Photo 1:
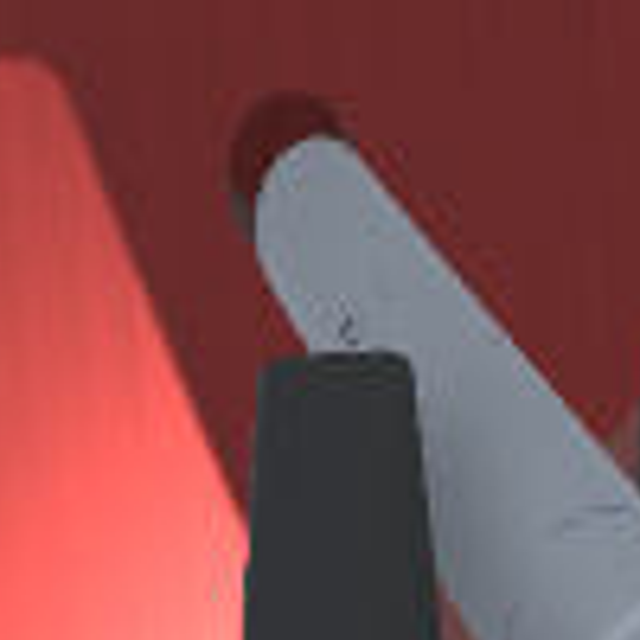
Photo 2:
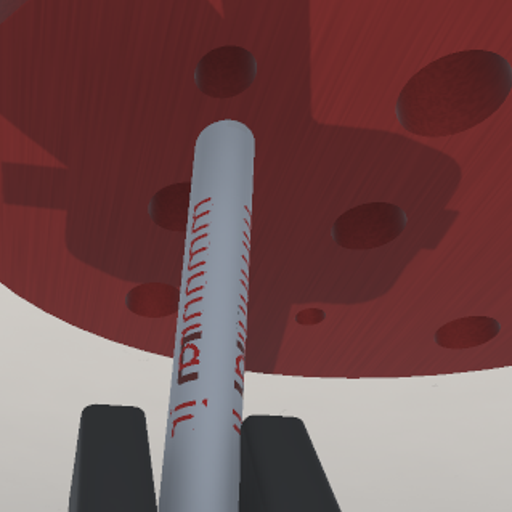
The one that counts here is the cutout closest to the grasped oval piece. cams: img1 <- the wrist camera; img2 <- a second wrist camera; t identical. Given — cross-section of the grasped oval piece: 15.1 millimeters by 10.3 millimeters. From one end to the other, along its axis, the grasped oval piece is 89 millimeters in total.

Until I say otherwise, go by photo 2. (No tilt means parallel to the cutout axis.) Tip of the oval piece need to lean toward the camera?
Yes
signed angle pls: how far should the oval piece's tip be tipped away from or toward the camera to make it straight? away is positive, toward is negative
-5°
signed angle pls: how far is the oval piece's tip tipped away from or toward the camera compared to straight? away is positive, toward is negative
+5°
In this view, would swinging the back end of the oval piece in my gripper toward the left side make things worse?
Yes
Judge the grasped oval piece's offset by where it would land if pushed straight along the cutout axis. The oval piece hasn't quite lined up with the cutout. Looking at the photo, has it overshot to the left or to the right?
It has overshot to the left.
